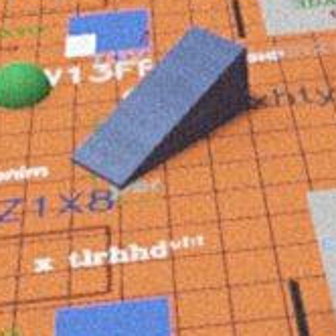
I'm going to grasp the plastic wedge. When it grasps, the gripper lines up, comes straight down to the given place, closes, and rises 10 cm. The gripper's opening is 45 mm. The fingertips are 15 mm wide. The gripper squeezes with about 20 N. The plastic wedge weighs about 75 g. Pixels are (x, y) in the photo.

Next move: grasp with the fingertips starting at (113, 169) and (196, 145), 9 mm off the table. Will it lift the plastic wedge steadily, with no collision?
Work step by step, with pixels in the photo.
Way in: clear.
The fingers overlap it by 6 mm from their tips.
They meet a corner or a slope.
That's too steep for friction to hold.
Answer: No.
